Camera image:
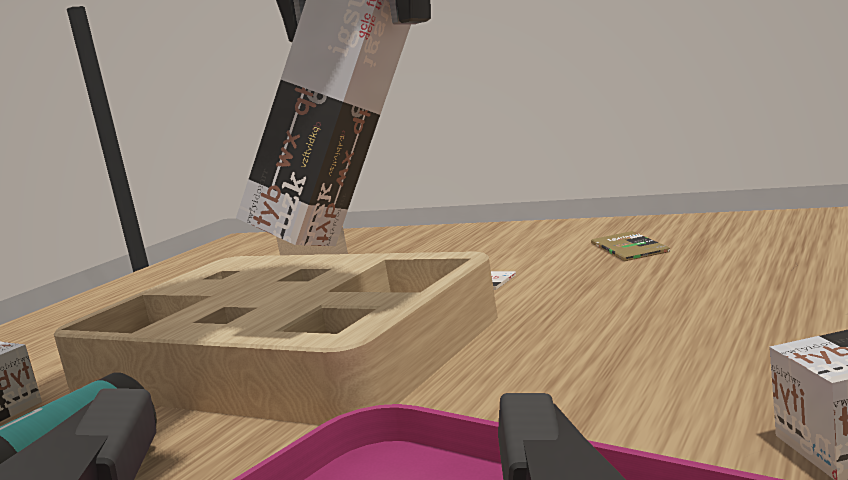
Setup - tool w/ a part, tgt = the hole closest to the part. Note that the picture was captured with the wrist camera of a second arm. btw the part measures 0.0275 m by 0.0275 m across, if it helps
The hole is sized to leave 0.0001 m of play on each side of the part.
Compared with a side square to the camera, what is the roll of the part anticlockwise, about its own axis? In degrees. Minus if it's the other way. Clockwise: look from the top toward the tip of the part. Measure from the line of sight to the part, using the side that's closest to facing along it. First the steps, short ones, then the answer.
Across its tip, its midline runs from (258, 219) to (316, 245)
Square to the camera, that would run from (251, 220) to (322, 243)
So it's rolled about 33° clockwise
Answer: -33
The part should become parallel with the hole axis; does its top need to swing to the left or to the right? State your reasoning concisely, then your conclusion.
Tip at (286, 232)
50 mm back along its center line: (329, 104)
If it were straight, that would be at (259, 98)
The difference has a component of 68.0 px to the right
At about 2.79 px/mm, that's 68.0 / 2.79 = 24.4 mm
Its top leans asin(24.4 / 50) = 29° that way, so its tip points to the left
Answer: Left
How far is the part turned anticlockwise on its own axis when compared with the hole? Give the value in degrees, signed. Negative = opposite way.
3
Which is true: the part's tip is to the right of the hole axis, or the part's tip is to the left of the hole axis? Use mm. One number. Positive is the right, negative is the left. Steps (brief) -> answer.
Tip at (286, 232), hole at (328, 318)
Gap along the axis ≈ 36.9 mm
Pushed straight in, it lands at (306, 325)
Its miss has a component of 23.4 px to the left
Scale that way ≈ 2.63 px/mm
Offset = 23.4 / 2.63 = 8.9 mm
Answer: -8.9
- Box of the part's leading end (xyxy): [235, 217, 335, 246]
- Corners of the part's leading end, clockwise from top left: (235, 217), (279, 221), (335, 246), (295, 245)
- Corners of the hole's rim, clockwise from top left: (278, 330), (321, 305), (377, 306), (336, 332)
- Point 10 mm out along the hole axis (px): (323, 294)
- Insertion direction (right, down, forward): [0.16, 0.96, 0.22]
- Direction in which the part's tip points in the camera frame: [-0.33, 0.93, 0.13]
